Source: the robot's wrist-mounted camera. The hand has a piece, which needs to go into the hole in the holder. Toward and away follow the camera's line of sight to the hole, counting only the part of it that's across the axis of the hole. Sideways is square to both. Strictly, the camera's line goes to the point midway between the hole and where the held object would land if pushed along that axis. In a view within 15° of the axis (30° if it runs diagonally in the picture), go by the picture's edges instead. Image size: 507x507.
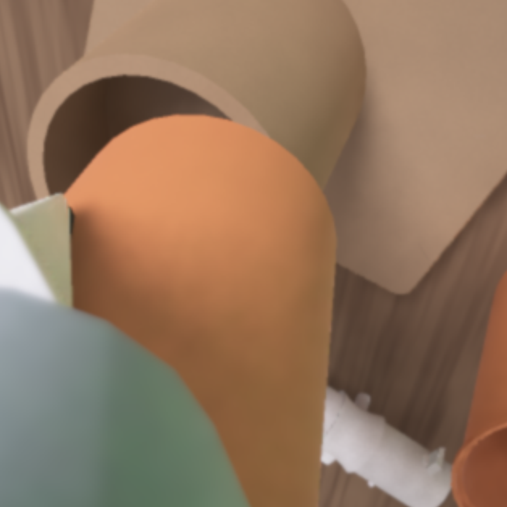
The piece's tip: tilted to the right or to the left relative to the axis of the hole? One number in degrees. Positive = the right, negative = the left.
-6
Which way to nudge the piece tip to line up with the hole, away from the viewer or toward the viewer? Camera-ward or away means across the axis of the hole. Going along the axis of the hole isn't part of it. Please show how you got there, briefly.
Tip at [204, 242], hole at [157, 203]
Gap along the axis ≈ 14.0 mm
Pushed straight in, it lands at [230, 202]
Its miss has a component of 44.3 px toward the viewer
Scale that way ≈ 3.94 px/mm
Offset = 44.3 / 3.94 = 11.2 mm
Final answer: away
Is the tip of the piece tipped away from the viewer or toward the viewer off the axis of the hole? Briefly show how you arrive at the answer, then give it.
Tip at [204, 242]
30 mm back along its center line: [161, 352]
If it were straight, that would be at [135, 351]
The difference has a component of 11.4 px toward the viewer
At about 4.14 px/mm, that's 11.4 / 4.14 = 2.8 mm
Its tail end leans asin(2.8 / 30) = 5° that way, so its tip points away from the viewer
Final answer: away
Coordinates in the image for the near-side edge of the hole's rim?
[218, 108]
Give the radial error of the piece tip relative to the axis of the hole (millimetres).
16.2 mm
